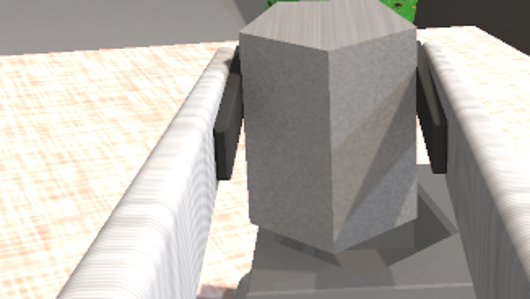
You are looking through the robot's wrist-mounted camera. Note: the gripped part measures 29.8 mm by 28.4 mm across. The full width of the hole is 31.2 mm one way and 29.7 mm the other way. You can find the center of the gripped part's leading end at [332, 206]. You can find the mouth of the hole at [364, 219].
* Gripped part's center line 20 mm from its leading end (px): [330, 105]
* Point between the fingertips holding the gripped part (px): [328, 63]
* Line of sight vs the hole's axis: 58.4°
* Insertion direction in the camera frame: [0.06, 0.95, 0.30]
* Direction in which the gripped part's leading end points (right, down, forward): [0.02, 0.96, 0.27]
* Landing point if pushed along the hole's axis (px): [333, 222]
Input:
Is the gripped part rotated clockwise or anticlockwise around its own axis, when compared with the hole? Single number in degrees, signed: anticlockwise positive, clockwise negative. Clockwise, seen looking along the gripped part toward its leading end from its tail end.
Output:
1.7
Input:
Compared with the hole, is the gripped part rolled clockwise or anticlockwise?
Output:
Anticlockwise
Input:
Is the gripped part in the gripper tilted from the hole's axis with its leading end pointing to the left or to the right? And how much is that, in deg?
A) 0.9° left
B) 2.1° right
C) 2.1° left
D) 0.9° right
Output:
C
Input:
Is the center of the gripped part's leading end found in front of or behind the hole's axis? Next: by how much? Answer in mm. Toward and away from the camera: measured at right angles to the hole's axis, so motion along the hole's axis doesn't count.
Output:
0 mm
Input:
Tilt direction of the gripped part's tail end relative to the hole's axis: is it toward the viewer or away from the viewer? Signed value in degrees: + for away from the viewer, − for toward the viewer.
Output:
1.4
